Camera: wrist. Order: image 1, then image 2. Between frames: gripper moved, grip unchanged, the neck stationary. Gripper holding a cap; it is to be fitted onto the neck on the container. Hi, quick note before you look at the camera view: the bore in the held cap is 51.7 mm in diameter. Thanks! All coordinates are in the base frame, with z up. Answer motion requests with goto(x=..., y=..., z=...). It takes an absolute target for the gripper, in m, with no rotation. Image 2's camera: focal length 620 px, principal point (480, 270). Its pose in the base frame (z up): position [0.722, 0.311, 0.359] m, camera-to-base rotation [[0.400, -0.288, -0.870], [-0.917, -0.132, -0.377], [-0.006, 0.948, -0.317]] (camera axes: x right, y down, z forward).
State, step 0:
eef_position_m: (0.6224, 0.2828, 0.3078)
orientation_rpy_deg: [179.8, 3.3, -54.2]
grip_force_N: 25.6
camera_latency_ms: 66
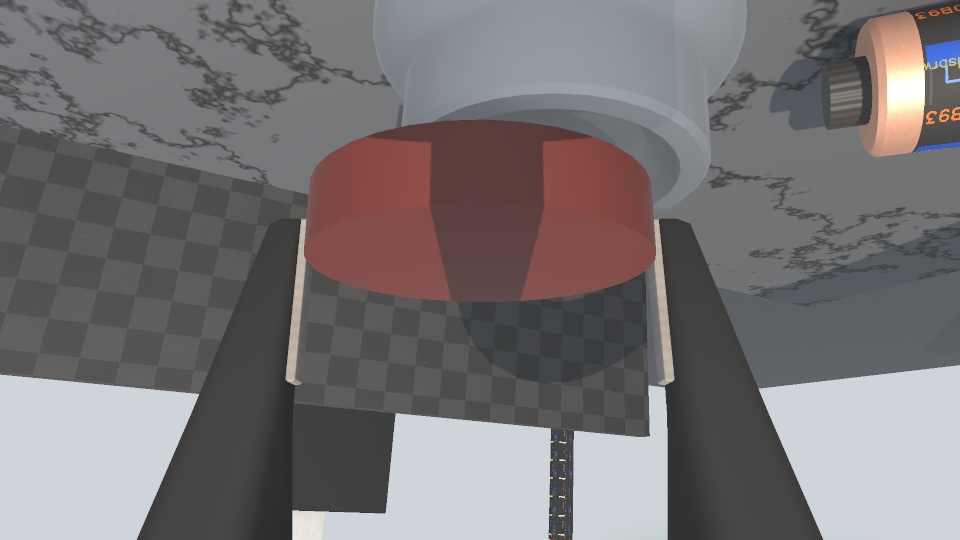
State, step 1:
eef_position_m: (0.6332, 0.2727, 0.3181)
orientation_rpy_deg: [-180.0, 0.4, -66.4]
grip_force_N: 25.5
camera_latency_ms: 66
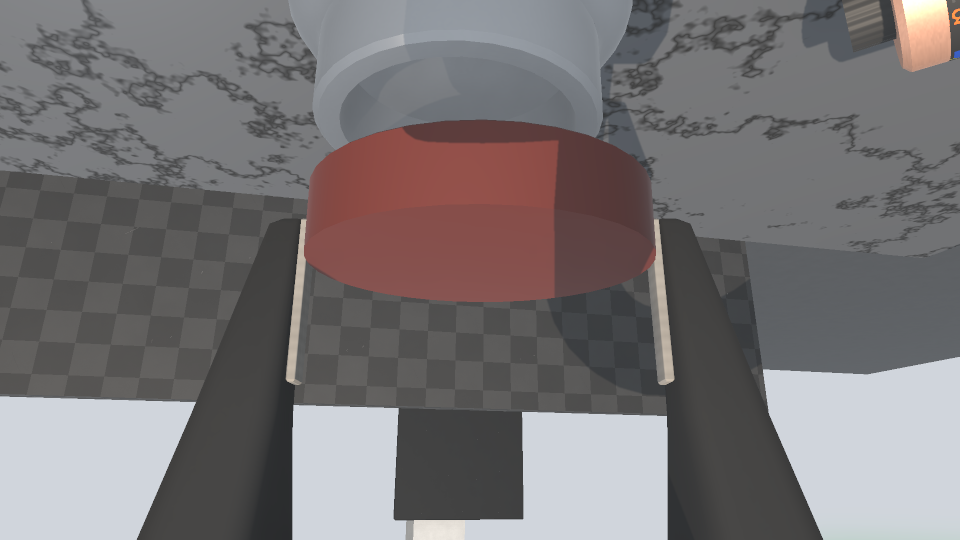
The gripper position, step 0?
(0.6224, 0.2828, 0.3078)

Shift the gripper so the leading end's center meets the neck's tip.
goto(x=0.6330, y=0.2768, z=0.3055)

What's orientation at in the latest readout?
[-180.0, 0.4, -66.4]
